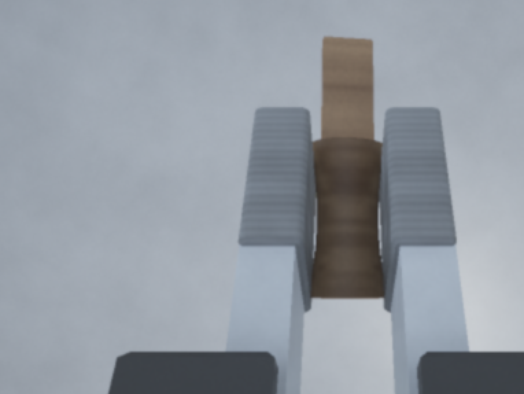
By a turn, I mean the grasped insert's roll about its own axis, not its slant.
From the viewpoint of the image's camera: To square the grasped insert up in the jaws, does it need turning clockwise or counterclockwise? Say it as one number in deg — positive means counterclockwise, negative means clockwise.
+7.8
